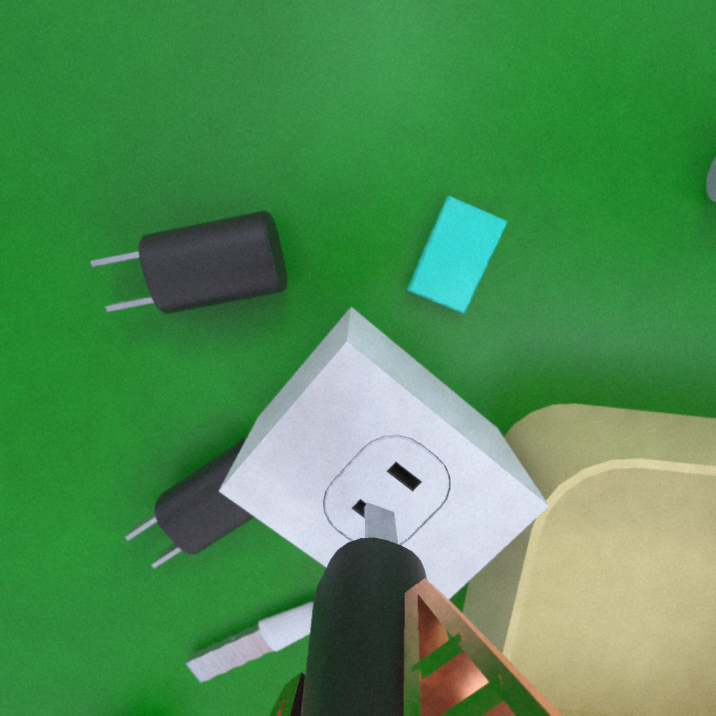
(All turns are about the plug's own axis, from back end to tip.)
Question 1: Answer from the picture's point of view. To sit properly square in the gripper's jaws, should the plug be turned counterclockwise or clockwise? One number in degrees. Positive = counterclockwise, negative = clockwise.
-23

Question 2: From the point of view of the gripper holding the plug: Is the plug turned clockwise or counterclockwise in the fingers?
counterclockwise

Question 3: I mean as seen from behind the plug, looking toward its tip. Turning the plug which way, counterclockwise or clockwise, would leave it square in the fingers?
clockwise

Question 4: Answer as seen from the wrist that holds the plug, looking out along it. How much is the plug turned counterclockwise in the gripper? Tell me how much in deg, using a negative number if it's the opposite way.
23
